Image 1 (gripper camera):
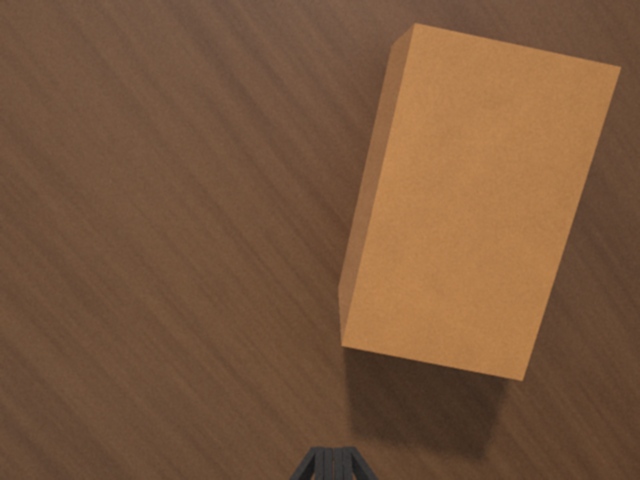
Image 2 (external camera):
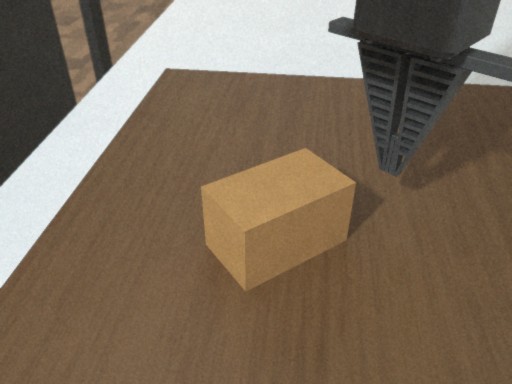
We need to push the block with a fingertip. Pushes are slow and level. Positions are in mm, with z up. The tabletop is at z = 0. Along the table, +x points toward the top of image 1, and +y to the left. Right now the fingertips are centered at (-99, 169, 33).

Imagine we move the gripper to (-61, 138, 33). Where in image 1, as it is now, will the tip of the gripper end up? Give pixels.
(465, 310)

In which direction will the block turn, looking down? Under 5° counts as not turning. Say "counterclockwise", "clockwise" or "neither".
counterclockwise
